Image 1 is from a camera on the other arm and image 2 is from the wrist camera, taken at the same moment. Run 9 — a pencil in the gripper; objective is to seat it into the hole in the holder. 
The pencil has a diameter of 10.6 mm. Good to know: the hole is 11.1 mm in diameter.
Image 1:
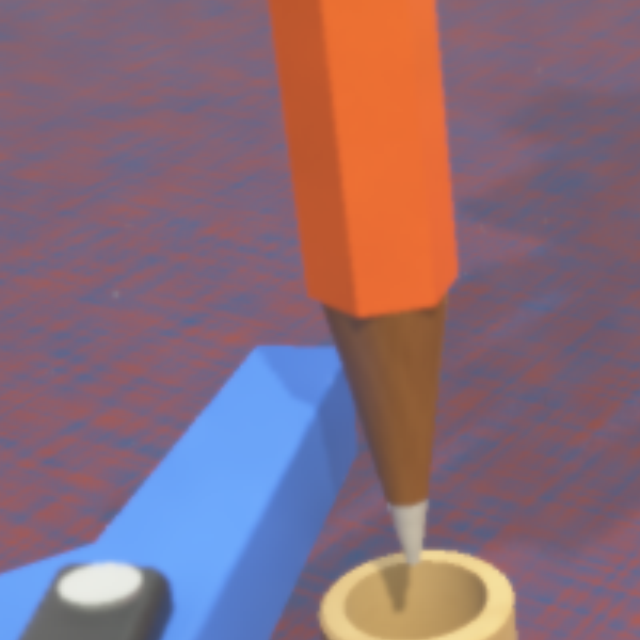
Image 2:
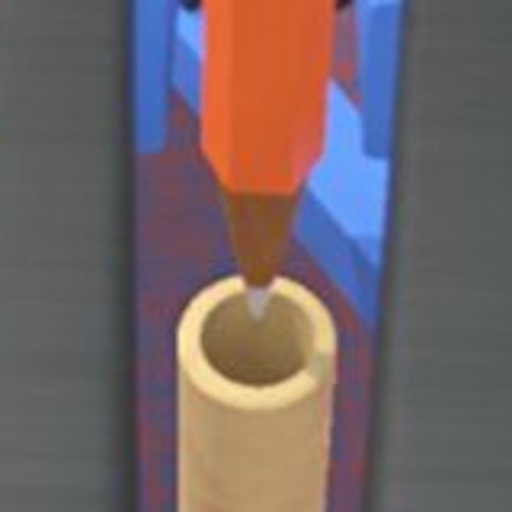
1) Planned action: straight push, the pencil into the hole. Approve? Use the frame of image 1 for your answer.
Yes. It's lined up and straight, so slide it straight in.
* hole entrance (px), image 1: (416, 599)
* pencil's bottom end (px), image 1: (413, 560)
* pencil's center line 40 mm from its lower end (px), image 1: (357, 42)
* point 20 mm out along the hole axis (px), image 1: (391, 368)
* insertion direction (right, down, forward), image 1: [0.00, 0.86, 0.51]
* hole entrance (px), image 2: (257, 337)
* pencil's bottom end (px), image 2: (257, 314)
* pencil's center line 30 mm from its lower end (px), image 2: (265, 94)
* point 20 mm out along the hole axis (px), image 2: (262, 199)
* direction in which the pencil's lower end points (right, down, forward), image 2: [-0.03, 0.78, 0.62]
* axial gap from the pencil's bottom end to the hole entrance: 3.6 mm
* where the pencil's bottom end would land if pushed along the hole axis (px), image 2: (256, 337)
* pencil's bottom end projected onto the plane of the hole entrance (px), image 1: (417, 599)
